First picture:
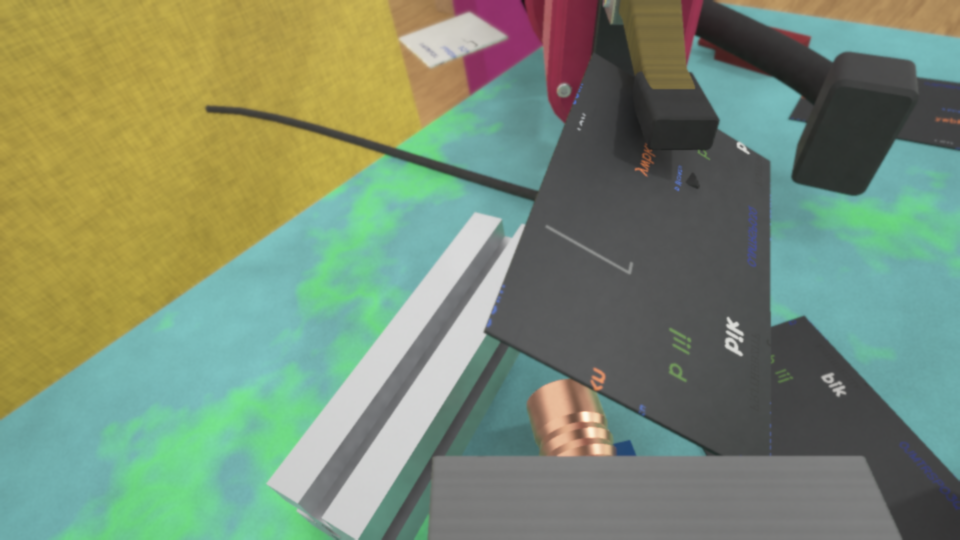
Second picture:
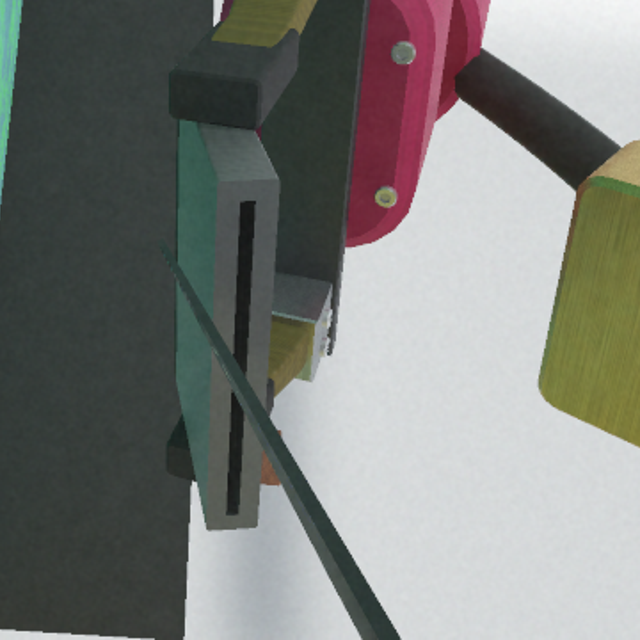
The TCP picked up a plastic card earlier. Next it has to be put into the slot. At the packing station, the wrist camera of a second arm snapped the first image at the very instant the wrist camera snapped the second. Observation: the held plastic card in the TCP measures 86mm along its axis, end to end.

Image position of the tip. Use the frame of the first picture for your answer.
(631, 410)
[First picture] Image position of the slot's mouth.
(641, 466)
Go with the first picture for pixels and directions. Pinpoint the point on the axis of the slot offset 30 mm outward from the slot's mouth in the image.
(611, 304)
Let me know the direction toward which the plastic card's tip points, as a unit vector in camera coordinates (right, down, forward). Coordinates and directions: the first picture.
[-0.32, 0.74, -0.60]
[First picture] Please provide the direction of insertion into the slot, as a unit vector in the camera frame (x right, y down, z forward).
[-0.01, 0.76, -0.65]
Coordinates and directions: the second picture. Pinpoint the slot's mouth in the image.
(239, 372)
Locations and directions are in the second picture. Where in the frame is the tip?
(249, 415)
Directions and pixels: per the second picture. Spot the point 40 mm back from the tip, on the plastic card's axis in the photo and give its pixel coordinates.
(346, 592)
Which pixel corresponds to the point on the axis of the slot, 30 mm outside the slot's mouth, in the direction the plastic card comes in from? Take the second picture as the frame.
(289, 542)
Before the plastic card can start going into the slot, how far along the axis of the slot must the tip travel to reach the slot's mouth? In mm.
9 mm
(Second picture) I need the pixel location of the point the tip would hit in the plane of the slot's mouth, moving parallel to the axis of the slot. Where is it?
(236, 371)
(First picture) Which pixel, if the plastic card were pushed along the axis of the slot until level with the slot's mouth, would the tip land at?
(642, 467)
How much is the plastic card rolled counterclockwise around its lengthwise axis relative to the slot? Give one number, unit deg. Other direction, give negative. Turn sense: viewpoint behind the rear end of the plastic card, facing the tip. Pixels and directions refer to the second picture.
24.4
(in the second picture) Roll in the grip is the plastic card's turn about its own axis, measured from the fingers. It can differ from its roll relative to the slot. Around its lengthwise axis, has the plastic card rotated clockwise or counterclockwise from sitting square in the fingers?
Counterclockwise
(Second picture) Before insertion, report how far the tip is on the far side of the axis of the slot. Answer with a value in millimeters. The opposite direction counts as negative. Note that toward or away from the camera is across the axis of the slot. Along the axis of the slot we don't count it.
0
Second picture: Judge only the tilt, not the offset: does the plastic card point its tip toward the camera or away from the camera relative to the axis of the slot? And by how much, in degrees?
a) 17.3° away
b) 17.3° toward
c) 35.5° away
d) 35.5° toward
a
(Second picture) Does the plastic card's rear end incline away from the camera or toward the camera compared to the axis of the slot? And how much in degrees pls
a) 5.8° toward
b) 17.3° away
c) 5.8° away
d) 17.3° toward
d
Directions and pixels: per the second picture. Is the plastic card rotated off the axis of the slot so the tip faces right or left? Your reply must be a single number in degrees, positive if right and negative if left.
-5.7
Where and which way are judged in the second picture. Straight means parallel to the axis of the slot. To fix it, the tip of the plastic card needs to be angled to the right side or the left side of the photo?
It needs to be angled to the right side.
